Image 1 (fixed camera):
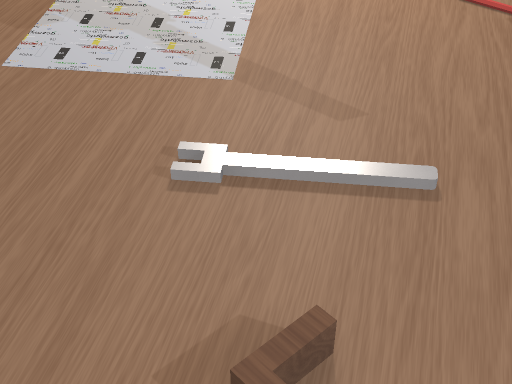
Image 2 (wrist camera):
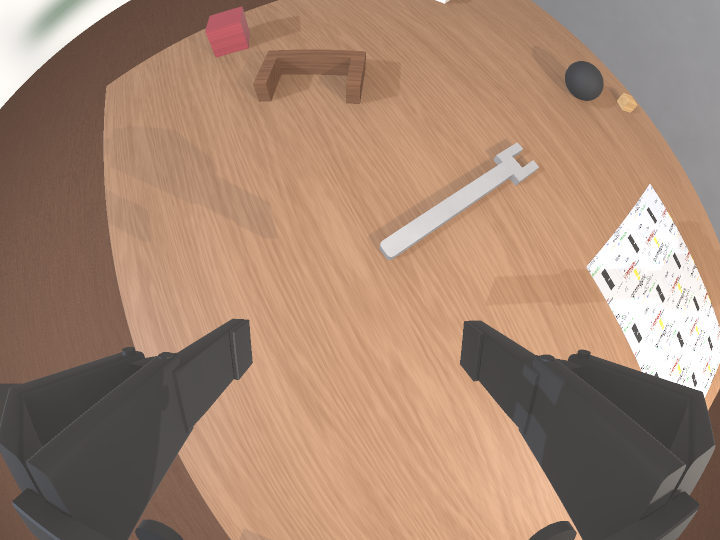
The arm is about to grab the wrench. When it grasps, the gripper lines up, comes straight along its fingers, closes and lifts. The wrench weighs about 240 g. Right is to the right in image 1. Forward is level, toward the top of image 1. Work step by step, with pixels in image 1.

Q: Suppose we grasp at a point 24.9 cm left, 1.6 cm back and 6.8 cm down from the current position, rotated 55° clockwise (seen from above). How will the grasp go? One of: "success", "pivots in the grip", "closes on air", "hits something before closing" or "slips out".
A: Open fingertips: [157, 160] and [186, 85]
Their height above the table: 3.8 cm
Way in: clear.
Between the pads: nothing. They close 2.7 cm short of it.
Answer: closes on air
